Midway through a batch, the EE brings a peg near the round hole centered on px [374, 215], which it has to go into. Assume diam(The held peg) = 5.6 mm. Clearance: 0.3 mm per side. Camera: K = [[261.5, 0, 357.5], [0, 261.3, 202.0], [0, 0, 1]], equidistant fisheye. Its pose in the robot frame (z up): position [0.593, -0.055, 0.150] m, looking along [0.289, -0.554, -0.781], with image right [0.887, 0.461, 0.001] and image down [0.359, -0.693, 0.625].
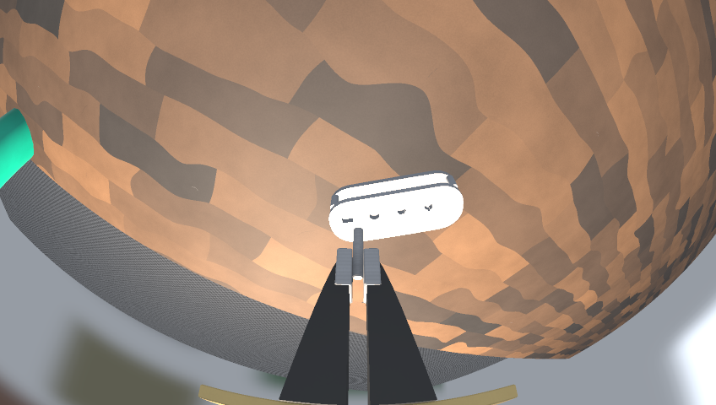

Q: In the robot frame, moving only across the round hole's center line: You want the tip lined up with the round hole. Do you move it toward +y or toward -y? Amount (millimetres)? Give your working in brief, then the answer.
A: Move to the right ≈ 9.8 mm, along [0.86, 0.51, 0.00]
Move further from the camera ≈ 3.6 mm, along [0.51, -0.86, 0.00]
y: 9.8 × 0.51 + 3.6 × -0.86 = 1.9 mm
So: +y, 1.9 mm
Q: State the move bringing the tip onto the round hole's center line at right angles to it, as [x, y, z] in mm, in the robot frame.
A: [10.3, 1.8, 0.0]
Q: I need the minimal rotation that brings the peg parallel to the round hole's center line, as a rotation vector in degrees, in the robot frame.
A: [-5, -2, 0]
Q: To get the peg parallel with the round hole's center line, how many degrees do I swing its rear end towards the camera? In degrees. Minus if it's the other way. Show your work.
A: Tip at [358, 229]
30 mm back along its center line: [357, 275]
If it were straight, that would be at [358, 272]
The difference has a component of 3.2 px further from the camera
At about 1.17 px/mm, that's 3.2 / 1.17 = 2.7 mm
Its rear end leans asin(2.7 / 30) = 5° that way, so its tip points nearer to the camera
So: 5
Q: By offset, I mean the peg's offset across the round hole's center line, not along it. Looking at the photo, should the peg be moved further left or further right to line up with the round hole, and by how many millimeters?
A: Further right, 9.8 mm
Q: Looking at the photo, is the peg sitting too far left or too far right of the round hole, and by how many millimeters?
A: Too far left, 9.8 mm
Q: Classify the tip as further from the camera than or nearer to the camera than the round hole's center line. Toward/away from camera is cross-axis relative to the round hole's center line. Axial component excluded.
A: Nearer
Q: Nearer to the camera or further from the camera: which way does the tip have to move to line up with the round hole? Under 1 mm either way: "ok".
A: Further
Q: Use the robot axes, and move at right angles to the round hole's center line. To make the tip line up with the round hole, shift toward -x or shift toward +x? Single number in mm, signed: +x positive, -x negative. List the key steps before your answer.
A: Move to the right ≈ 9.8 mm, along [0.86, 0.51, 0.00]
Move further from the camera ≈ 3.6 mm, along [0.51, -0.86, 0.00]
x: 9.8 × 0.86 + 3.6 × 0.51 = 10.3 mm
So: 10.3
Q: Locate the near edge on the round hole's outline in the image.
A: [374, 211]
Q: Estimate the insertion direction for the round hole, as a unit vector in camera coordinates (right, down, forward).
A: [0.00, -0.62, 0.78]
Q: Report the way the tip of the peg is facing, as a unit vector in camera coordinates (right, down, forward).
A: [0.01, -0.69, 0.72]
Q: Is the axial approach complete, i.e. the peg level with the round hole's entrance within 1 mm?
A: No
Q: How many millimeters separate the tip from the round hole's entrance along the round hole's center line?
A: 15.6 mm
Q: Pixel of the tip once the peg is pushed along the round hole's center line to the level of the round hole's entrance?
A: [358, 211]
